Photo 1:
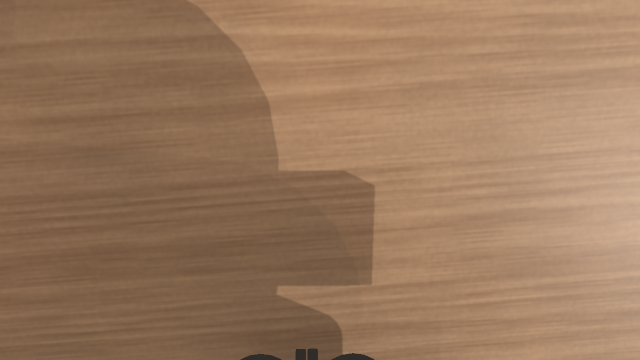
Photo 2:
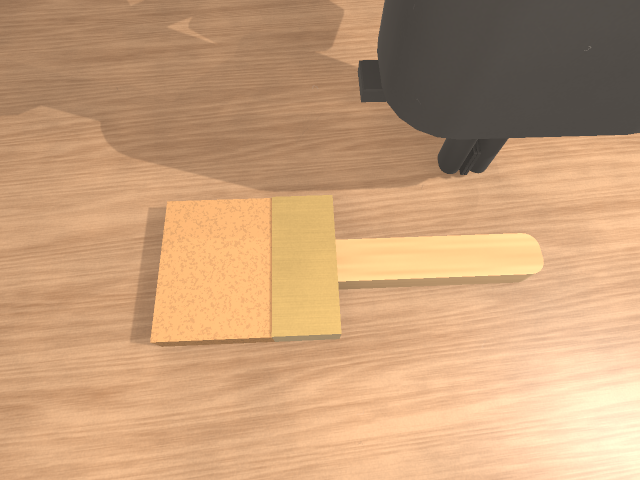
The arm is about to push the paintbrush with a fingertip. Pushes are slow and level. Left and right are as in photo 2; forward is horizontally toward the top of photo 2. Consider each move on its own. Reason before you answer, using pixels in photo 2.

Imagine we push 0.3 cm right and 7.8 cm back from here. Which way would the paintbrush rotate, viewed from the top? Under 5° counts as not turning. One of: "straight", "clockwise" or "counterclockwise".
Center of mass: (312, 265)
Path: (460, 163) to (497, 329)
Looking along the push, its line passes 7.2 cm left of the center of mass.
Pushing on the left turns it clockwise.
Answer: clockwise

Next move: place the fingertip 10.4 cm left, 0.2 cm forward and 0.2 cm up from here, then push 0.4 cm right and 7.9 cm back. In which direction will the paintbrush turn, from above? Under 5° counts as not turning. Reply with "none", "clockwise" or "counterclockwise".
Center of mass: (312, 265)
Path: (239, 155) to (232, 327)
Looking along the push, its line passes 3.2 cm right of the center of mass.
Pushing on the right turns it counterclockwise.
Answer: counterclockwise

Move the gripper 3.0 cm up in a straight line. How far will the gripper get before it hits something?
Path of the gripper's tip: (460, 163) to (486, 121)
Height above the table: 0.6 cm to 3.5 cm
Nothing is in the way.
Answer: All the way

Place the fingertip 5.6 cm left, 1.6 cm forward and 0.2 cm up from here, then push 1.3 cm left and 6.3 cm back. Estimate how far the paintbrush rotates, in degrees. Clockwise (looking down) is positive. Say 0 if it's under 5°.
Center of mass: (312, 265)
Path: (342, 132) to (315, 253)
The line of the push goes through the center of mass.
That leaves almost no lever to turn it.
Answer: 0

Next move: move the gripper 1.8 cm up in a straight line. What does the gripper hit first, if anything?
Path of the gripper's tip: (460, 163) to (475, 139)
Height above the table: 0.6 cm to 2.4 cm
Nothing is in the way.
Answer: Nothing
